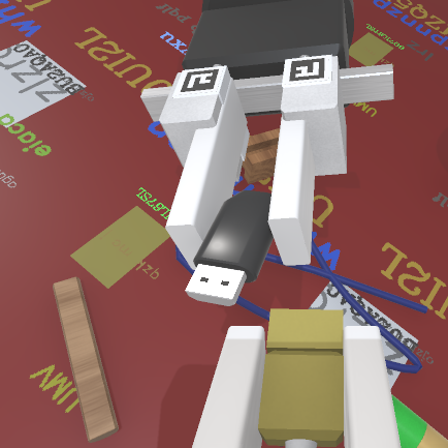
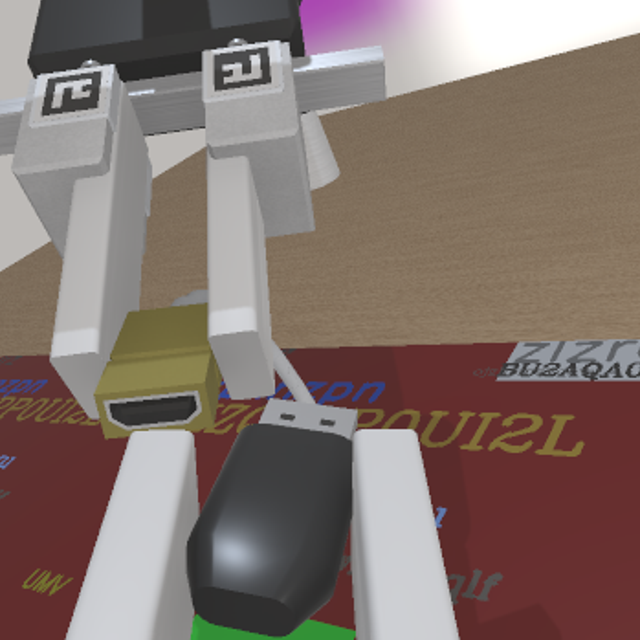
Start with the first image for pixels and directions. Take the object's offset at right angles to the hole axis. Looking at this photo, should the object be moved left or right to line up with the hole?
It should be moved right.

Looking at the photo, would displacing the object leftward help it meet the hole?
No

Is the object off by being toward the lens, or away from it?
Away from the lens, 5.1 mm.

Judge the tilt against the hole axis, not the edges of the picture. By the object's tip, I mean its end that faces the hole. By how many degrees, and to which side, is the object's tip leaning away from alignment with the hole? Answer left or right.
13 degrees, left

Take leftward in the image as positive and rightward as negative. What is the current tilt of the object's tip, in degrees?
13°

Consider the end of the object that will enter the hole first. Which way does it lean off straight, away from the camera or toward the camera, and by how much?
Away from the camera, 2°
